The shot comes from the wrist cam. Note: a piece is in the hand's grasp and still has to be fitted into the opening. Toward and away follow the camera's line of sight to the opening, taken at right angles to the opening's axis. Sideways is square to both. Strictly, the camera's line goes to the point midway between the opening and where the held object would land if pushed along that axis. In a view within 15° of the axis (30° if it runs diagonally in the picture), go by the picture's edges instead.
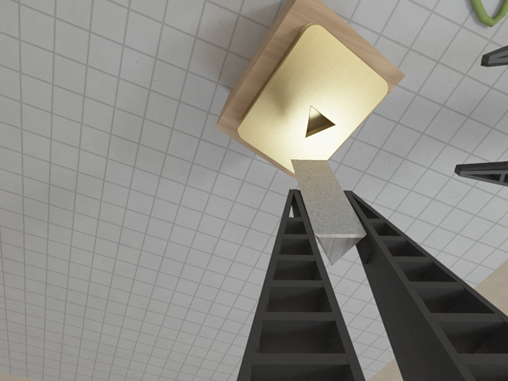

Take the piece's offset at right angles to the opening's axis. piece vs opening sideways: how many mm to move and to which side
15 mm, right
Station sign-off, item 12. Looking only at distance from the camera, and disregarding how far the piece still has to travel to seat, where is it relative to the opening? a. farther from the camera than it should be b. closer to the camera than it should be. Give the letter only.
a
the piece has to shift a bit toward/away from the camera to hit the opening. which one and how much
toward, 4 mm
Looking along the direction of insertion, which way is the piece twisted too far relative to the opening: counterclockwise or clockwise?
counterclockwise
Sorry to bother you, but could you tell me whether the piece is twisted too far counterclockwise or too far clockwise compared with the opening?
Counterclockwise
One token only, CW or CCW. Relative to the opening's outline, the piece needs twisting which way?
CW
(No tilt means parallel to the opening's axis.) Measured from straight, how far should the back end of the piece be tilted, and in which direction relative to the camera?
4.7°, toward the camera
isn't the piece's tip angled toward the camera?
yes
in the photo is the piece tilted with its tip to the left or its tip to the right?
left
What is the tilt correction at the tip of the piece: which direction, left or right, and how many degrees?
Right, 2.0°
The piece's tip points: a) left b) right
a
